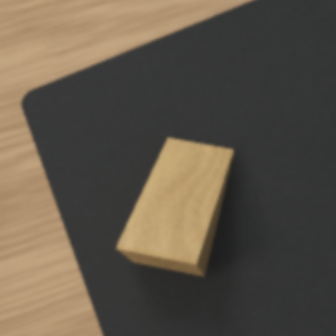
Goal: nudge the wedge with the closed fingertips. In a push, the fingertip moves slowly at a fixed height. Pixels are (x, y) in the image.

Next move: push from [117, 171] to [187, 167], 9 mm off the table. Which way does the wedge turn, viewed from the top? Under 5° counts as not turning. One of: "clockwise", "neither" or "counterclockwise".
clockwise
